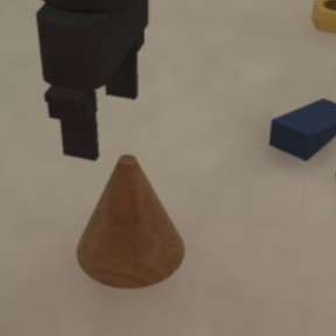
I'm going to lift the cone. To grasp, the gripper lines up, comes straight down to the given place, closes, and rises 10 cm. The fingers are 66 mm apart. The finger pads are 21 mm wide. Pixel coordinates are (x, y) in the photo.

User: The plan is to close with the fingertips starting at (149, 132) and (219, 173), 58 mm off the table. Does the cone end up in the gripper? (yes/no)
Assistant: no
